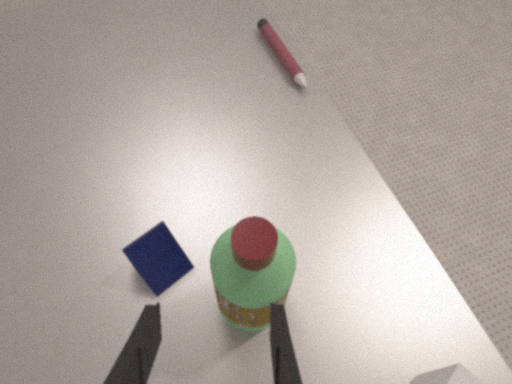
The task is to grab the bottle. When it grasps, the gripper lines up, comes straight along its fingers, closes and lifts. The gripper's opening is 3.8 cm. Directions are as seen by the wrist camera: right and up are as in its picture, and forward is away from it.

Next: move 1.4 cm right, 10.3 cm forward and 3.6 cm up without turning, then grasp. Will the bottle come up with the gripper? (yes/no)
no

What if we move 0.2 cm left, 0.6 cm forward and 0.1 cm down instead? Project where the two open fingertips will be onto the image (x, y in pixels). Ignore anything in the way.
[160, 317] and [264, 317]

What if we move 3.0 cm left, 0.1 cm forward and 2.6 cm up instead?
[77, 246] and [186, 247]

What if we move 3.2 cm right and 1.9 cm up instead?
[253, 265] and [361, 266]

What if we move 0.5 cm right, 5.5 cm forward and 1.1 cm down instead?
[197, 306] and [275, 306]
